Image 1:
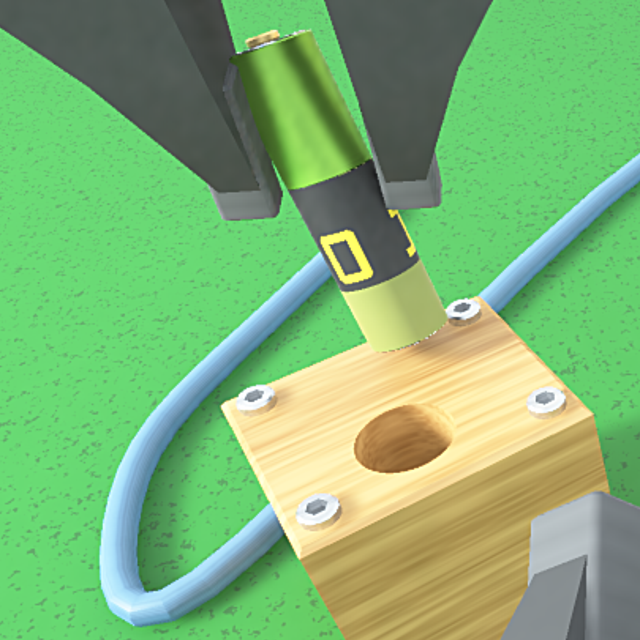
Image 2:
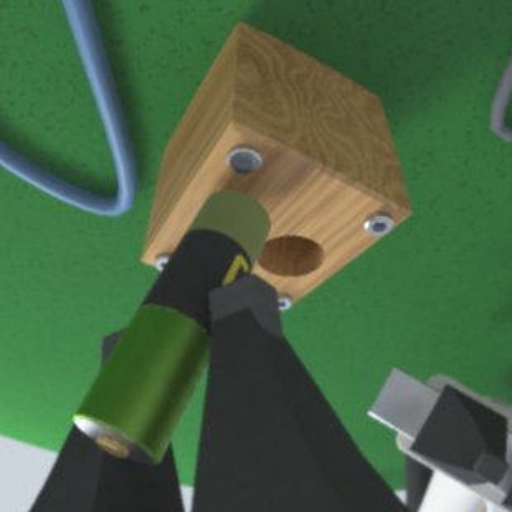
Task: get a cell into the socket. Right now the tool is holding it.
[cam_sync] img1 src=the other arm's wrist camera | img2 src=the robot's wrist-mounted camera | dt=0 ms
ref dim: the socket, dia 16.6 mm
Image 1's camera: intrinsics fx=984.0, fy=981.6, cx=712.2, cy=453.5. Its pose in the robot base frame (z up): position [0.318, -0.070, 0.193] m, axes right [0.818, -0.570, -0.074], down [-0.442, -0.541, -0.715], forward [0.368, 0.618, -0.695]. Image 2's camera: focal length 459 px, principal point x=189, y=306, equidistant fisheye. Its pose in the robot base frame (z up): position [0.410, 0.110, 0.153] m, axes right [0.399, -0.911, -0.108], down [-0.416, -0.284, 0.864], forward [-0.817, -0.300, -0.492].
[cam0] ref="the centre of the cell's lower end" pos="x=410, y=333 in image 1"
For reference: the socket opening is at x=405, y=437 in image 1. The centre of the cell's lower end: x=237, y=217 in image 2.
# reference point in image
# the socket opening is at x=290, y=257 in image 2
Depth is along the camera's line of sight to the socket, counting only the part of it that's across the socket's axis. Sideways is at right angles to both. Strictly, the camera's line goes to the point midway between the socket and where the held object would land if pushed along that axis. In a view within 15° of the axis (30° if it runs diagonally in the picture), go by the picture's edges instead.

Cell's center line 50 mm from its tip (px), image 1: x=264, y=43
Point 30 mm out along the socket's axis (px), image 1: x=343, y=283
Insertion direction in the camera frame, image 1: [0.07, 0.72, 0.69]
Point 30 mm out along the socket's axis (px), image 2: x=290, y=376
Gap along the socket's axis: 4.4 mm
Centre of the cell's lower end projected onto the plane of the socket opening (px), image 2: x=238, y=201
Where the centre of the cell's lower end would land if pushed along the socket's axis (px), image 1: x=417, y=353
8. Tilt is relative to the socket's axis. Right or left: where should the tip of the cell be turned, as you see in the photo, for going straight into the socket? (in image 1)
left
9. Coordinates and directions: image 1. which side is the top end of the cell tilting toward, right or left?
left
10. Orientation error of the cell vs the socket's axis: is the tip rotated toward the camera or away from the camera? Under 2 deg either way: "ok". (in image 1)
Toward
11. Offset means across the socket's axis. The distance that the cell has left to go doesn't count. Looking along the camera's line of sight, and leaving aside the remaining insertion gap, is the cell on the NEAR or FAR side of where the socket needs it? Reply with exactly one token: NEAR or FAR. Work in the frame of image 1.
FAR
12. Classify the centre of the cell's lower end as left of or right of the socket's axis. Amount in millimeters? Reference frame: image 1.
Right, 6.9 mm
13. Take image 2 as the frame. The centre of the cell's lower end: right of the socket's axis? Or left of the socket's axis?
Left
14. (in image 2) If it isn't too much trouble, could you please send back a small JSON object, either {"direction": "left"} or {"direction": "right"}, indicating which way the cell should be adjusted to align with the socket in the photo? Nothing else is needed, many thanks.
{"direction": "right"}
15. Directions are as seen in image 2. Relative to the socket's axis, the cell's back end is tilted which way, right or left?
Left
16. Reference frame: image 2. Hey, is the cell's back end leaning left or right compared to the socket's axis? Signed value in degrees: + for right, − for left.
-17.3
